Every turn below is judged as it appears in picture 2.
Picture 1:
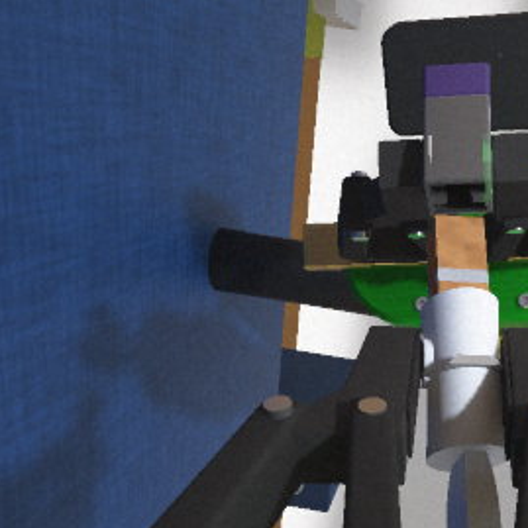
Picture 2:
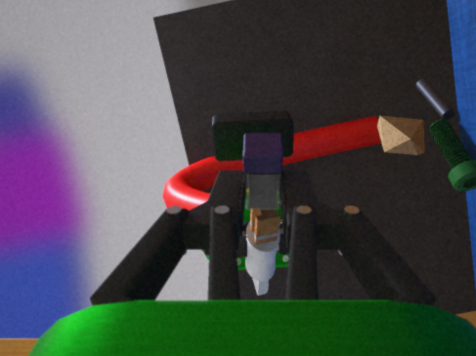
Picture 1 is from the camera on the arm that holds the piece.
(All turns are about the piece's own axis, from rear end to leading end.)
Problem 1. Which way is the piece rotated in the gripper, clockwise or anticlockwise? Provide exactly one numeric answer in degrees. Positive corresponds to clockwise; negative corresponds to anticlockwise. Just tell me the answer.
-13

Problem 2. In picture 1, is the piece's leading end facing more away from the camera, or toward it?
away
